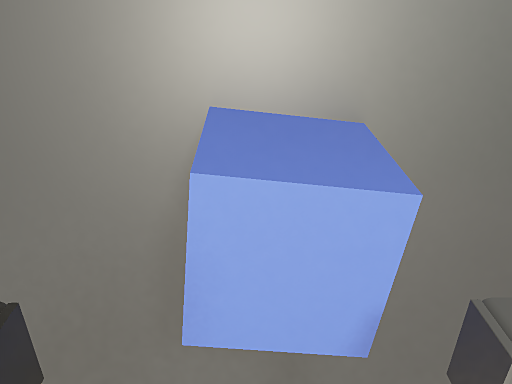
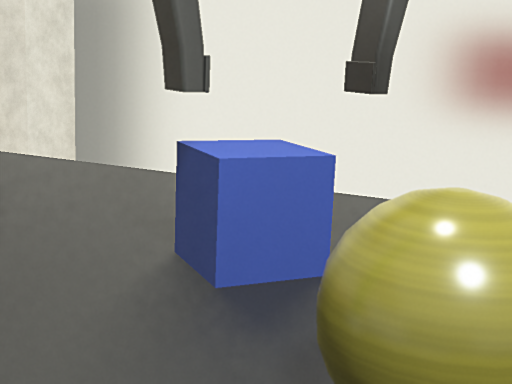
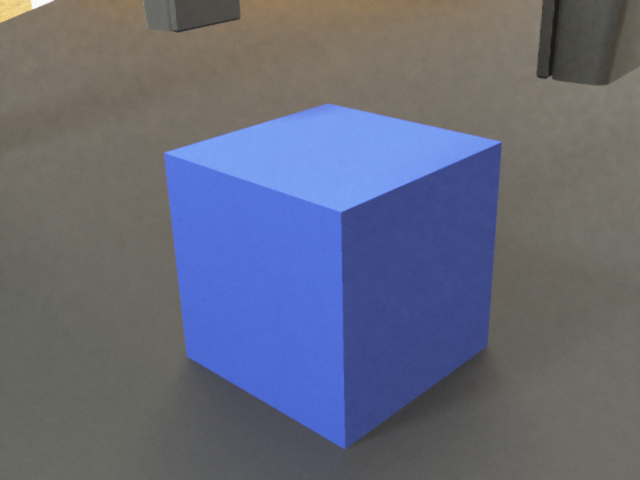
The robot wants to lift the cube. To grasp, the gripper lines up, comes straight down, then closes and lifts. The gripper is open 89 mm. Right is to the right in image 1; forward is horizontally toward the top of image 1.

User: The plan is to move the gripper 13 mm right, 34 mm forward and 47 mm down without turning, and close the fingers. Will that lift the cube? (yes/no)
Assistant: no
